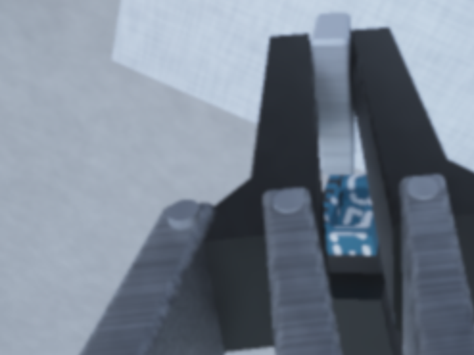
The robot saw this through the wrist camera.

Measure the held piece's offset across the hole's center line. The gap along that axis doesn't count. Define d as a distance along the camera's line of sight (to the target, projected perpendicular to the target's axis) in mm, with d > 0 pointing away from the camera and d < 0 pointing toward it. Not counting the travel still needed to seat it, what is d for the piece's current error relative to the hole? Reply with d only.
-18.5
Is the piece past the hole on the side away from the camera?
No
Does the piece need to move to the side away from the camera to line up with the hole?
Yes
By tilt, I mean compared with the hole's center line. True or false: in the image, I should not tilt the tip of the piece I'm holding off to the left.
True
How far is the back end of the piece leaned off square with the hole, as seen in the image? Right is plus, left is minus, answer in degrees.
8°
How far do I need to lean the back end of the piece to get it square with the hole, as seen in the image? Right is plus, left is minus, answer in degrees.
-8°
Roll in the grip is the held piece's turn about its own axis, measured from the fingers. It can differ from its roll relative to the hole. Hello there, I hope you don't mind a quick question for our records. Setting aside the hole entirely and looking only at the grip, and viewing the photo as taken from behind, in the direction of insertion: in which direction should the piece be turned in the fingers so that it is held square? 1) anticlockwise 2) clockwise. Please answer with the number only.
1
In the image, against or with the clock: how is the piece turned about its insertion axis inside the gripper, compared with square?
with the clock
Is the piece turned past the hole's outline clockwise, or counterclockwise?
counterclockwise
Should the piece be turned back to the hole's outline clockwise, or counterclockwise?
clockwise
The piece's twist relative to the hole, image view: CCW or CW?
CCW
